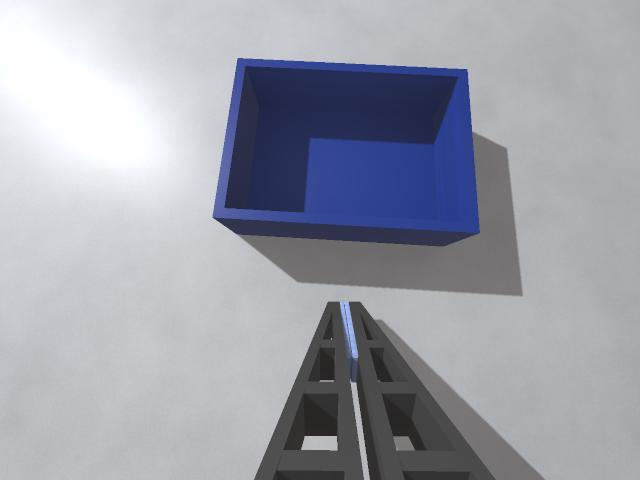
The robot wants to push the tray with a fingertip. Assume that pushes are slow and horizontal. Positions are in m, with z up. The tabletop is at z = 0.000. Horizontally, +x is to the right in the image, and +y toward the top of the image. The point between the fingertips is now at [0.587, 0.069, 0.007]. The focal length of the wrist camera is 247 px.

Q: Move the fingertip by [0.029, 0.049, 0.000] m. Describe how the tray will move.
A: It slides, and turns counterclockwise by about 20° (seen from above).
